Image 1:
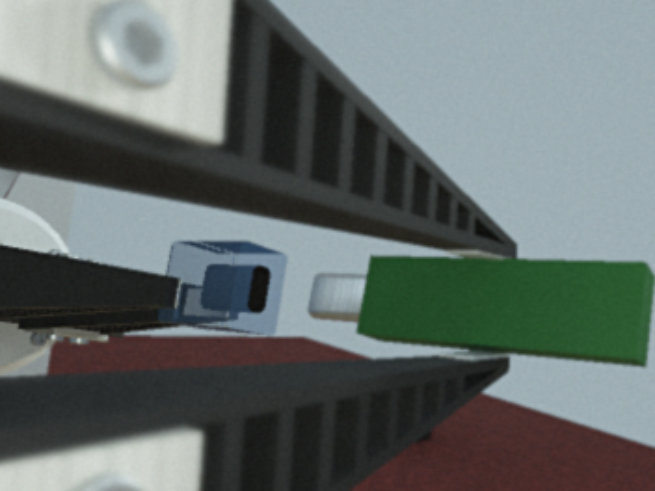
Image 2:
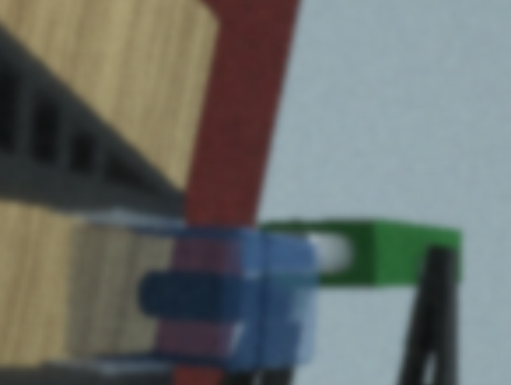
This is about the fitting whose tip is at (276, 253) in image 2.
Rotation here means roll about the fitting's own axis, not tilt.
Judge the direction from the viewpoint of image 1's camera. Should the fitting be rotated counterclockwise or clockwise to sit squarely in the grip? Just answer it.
Counterclockwise
